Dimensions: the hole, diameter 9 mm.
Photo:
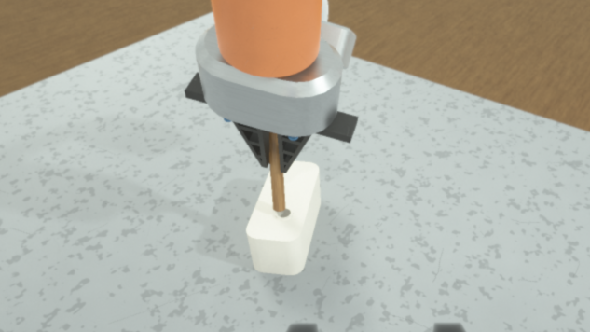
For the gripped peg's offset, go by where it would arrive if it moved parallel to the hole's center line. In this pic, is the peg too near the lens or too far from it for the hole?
Too far
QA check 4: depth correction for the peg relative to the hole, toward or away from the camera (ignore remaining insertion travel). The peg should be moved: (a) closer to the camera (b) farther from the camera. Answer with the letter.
a
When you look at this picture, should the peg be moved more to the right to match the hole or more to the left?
right
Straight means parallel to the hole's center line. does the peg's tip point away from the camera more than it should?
no
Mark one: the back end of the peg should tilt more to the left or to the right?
left
